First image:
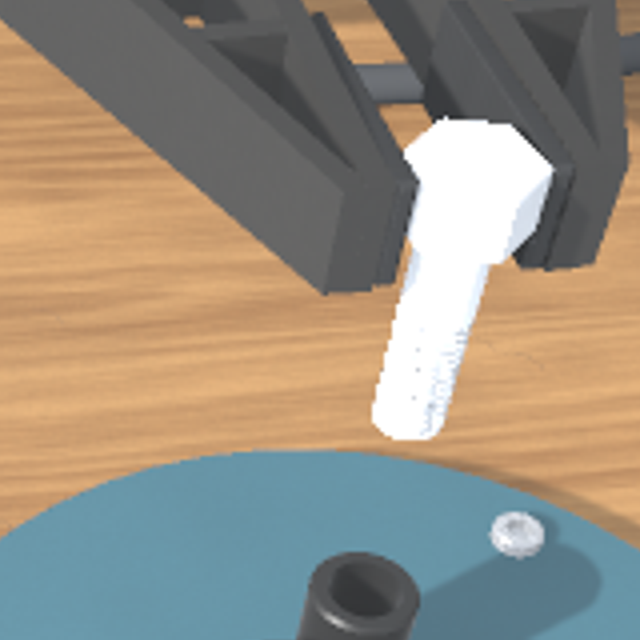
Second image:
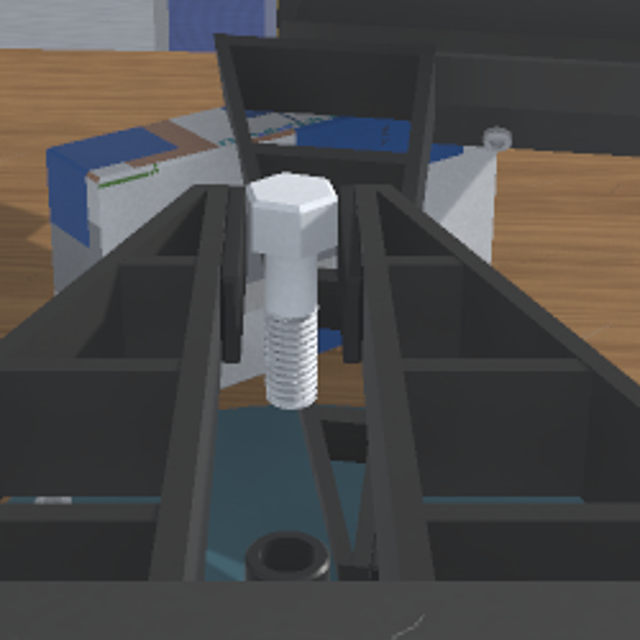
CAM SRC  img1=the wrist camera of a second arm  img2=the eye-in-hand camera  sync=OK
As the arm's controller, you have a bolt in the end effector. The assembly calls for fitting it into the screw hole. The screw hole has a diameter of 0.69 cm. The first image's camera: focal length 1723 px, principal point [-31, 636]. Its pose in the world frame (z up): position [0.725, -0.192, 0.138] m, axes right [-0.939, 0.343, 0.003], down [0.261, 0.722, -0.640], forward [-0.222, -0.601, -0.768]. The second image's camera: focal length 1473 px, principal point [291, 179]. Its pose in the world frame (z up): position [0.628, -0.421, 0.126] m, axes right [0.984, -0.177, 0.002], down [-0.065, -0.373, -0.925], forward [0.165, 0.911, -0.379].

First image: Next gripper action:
It's lined up and straight, so push it straight in.
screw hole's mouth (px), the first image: [365, 589]
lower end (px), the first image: [407, 418]
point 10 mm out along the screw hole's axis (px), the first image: [385, 514]
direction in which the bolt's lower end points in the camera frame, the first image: [-0.01, 0.64, 0.77]
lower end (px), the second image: [291, 396]
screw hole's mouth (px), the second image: [287, 554]
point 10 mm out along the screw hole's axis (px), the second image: [287, 483]
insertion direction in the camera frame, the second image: [0.00, 0.93, 0.38]
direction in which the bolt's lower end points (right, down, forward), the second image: [0.00, 0.93, 0.38]
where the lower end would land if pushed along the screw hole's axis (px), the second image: [290, 554]
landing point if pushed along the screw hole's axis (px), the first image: [361, 590]
